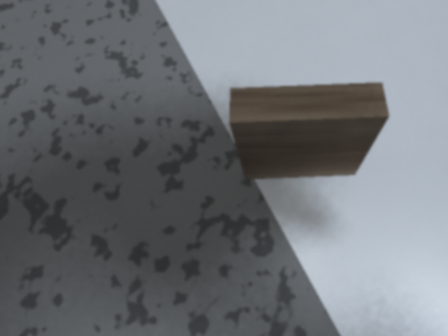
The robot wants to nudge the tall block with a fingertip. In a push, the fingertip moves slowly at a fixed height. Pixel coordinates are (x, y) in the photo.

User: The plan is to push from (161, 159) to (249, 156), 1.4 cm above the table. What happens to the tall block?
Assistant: It slides along with almost no turn.

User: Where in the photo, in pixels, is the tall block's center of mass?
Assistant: (302, 138)
